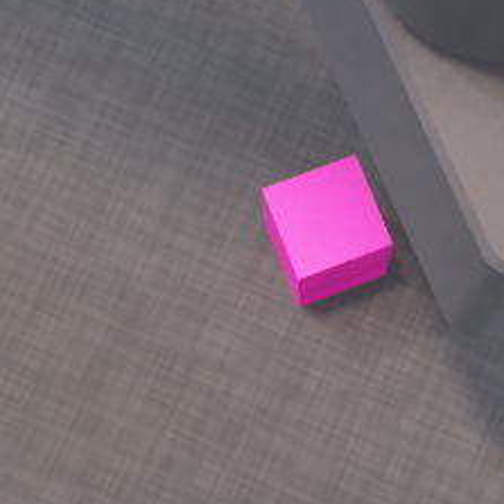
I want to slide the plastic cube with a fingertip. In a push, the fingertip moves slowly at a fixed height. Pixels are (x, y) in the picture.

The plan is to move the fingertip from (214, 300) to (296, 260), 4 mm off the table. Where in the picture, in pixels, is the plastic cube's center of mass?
(326, 234)

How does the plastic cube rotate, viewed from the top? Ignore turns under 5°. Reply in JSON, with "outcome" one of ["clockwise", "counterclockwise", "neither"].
{"outcome": "neither"}
